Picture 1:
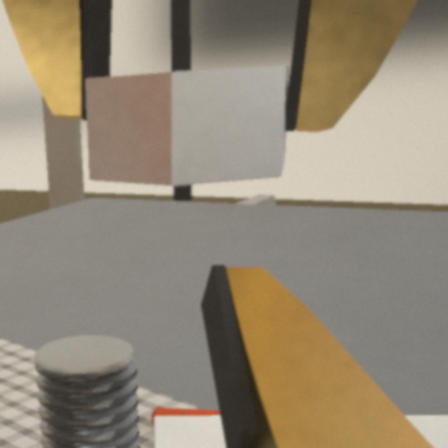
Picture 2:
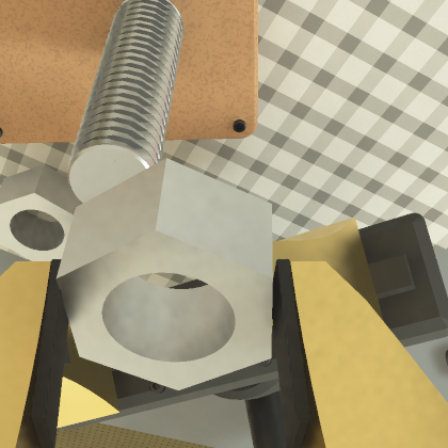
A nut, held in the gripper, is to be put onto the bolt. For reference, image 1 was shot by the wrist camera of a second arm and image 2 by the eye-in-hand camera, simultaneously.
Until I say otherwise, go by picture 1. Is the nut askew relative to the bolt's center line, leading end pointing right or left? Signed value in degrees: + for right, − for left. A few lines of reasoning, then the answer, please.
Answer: Leading end at (189, 172)
10 mm back along its center line: (189, 114)
If it were straight, that would be at (188, 115)
The difference has a component of 1.0 px right
At about 5.83 px/mm, that's 1.0 / 5.83 = 0.2 mm
Its back end leans asin(0.2 / 10) = 1° that way, so its leading end points left
Answer: -1
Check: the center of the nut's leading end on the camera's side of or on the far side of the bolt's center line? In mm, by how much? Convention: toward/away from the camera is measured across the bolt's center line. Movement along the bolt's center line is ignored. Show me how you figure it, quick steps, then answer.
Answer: Picture 1: leading end at (189, 172), bolt at (84, 351)
Picture 2: leading end at (177, 246), bolt at (111, 183)
Let g be the gap along the axis, d the offset away from picture 1's camera, and s the offset to the right in picture 1
s ≈ 20.1 mm
In picture 1 it looks 30.9 mm out along the axis: 0.94 g + 0.35 d - 0.03 s = 30.9
In picture 2 it looks 7.5 mm out along the axis: 0.64 g - 0.65 d - 0.41 s = 7.5
Solving: g = 31.1 mm, d = 6.4 mm
Answer: far side, 6.4 mm
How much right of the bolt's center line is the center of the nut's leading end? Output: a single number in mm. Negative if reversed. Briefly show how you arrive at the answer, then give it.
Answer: Leading end at (189, 172), bolt at (84, 351)
Gap along the axis ≈ 31.2 mm
Pushed straight on, it lands at (190, 336)
Its miss has a component of 106.3 px right
Scale that way ≈ 5.3 px/mm
Offset = 106.3 / 5.3 = 20.1 mm
Answer: 20.1
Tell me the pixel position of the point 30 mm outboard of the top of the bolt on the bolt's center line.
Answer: (75, 191)
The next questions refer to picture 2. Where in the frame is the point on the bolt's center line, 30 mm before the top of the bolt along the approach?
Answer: (86, 284)
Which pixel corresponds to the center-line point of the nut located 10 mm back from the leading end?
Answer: (172, 288)
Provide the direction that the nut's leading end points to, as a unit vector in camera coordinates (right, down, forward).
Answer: [0.09, -0.75, 0.66]
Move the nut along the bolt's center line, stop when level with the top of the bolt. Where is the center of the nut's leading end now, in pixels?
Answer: (191, 139)
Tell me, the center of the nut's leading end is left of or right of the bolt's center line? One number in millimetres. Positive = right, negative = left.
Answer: 14.7
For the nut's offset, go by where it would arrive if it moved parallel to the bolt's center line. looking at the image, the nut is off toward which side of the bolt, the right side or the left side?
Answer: the right side
